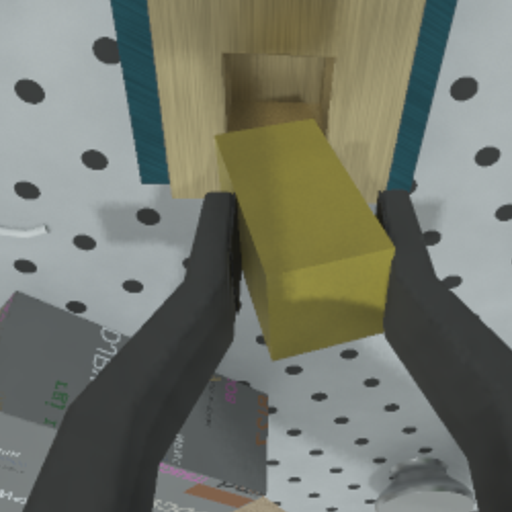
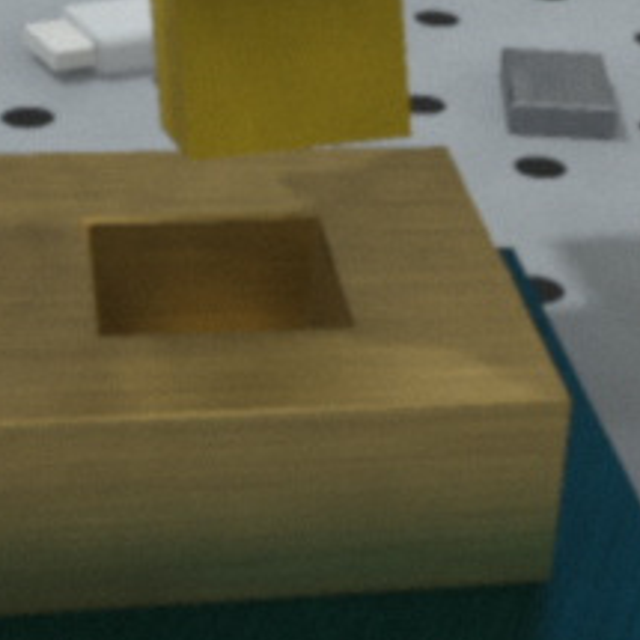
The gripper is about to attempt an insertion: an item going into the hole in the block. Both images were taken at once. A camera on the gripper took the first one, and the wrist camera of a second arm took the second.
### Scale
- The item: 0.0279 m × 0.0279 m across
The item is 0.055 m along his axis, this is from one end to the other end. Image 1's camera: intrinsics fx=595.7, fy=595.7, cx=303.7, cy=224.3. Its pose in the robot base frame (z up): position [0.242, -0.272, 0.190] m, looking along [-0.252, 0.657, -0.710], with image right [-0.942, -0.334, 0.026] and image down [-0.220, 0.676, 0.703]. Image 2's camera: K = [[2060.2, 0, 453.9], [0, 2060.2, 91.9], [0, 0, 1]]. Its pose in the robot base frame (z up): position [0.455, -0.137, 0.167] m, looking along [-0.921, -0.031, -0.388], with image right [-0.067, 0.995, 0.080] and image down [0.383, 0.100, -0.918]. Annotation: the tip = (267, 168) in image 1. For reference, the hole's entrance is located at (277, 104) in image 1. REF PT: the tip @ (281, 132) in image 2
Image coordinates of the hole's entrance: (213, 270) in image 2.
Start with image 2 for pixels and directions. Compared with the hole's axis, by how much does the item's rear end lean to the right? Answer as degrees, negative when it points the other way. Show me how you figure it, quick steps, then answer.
Tip at (281, 132)
10 mm back along its center line: (275, 56)
If it were straight, that would be at (285, 61)
The difference has a component of 9.6 px to the left
At about 7.81 px/mm, that's 9.6 / 7.81 = 1.2 mm
Its rear end leans asin(1.2 / 10) = 7° that way, so its tip points to the right
=> -7

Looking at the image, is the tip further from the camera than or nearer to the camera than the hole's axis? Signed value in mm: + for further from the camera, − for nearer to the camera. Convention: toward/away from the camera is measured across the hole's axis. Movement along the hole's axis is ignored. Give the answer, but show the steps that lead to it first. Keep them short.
Image 2: tip at (281, 132), hole at (213, 270)
Image 1: tip at (267, 168), hole at (277, 104)
Let g be the gap along the axis, d the offset away from image 2's camera, and s the offset to the right in image 2
s ≈ 8.1 mm
In image 2 it looks 18.1 mm out along the axis: 0.88 g + 0.47 d - 0.01 s = 18.1
In image 1 it looks -2.9 mm across the axis (right is positive): 0.99 d - 0.16 s = -2.9
Solving: g = 21.5 mm, d = -1.6 mm
=> -1.6

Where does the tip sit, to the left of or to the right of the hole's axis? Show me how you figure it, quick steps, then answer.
Tip at (281, 132), hole at (213, 270)
Gap along the axis ≈ 21.4 mm
Pushed straight in, it lands at (273, 278)
Its miss has a component of 60.9 px to the right
Scale that way ≈ 7.5 px/mm
Offset = 60.9 / 7.5 = 8.1 mm
=> right

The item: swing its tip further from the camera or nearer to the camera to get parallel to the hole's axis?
further
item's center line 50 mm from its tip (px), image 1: (322, 290)
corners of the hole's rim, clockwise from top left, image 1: (223, 54), (335, 59), (325, 147), (226, 144)
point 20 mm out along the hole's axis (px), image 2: (218, 134)
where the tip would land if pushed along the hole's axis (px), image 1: (268, 125)
